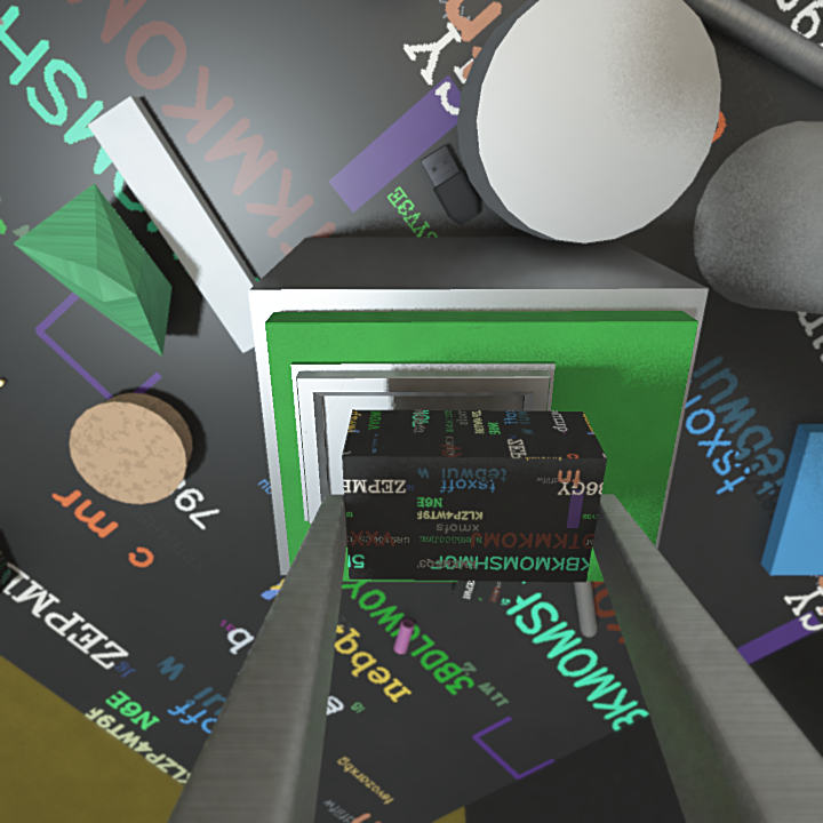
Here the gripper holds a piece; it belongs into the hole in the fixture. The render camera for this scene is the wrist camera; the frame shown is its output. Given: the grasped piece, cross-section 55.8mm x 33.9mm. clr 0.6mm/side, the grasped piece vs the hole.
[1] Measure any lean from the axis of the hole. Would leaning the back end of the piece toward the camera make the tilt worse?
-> No
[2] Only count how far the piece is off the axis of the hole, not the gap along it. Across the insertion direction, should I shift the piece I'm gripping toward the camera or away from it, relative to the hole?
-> I should shift it away from the camera.
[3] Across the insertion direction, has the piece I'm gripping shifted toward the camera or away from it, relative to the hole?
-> It has shifted toward the camera.
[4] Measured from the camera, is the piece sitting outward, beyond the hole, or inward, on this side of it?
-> Inward
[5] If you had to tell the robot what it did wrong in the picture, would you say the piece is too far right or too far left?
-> I'd say it's too far right.
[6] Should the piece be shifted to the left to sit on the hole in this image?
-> Yes
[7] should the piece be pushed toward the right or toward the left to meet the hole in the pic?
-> toward the left
